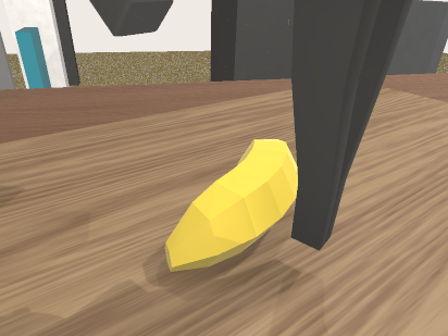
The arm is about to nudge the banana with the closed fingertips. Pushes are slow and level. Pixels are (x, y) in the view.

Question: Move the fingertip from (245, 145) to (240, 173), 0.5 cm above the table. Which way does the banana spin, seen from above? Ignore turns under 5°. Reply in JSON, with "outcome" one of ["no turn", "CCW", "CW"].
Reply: {"outcome": "no turn"}
